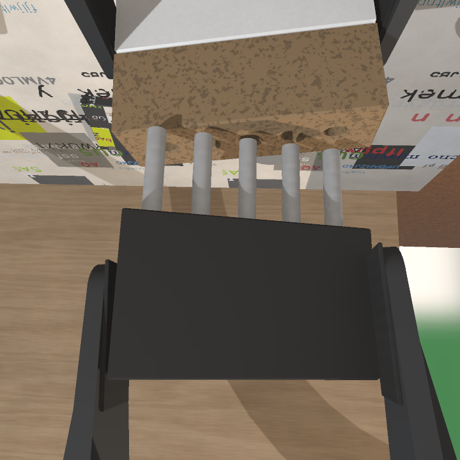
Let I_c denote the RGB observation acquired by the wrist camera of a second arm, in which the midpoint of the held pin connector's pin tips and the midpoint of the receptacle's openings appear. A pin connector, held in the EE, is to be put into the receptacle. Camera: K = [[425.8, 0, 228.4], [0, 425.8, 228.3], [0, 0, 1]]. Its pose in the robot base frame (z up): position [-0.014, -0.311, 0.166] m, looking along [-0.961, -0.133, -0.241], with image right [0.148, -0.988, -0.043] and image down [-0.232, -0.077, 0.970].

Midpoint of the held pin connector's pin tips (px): [248, 141]
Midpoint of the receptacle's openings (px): [248, 141]
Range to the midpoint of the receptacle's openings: 8.2 cm
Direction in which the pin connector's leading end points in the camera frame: [0.02, -0.97, 0.24]
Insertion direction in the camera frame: [-0.04, -0.97, 0.25]
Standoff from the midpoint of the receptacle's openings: 2 mm
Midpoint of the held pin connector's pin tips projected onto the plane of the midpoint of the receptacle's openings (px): [247, 131]
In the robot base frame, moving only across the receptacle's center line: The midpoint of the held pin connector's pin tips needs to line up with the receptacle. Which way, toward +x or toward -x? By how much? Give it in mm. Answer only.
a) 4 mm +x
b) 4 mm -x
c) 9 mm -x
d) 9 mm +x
b
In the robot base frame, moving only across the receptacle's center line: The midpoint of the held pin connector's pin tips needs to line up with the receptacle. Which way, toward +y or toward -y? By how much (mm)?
-y, 1 mm
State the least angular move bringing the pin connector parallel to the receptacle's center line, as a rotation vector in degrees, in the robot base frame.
[3, 1, 0]
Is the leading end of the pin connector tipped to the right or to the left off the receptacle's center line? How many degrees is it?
Right, 3°
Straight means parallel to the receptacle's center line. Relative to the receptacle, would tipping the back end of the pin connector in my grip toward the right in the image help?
Yes
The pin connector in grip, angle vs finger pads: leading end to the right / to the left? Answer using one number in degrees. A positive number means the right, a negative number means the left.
3
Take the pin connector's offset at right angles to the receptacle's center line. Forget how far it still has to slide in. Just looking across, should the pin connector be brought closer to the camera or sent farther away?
farther away
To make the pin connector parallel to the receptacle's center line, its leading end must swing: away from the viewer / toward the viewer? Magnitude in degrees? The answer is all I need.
0°
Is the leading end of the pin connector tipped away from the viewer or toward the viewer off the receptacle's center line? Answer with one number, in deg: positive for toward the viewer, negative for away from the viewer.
0
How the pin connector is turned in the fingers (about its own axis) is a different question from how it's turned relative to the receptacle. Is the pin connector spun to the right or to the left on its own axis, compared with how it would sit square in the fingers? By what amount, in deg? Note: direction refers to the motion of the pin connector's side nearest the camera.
Right, 20°
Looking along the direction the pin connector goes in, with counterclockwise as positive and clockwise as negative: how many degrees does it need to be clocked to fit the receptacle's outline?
20°
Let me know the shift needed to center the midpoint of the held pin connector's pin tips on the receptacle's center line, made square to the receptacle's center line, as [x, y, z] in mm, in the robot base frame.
[-3.9, -1.0, 0.0]
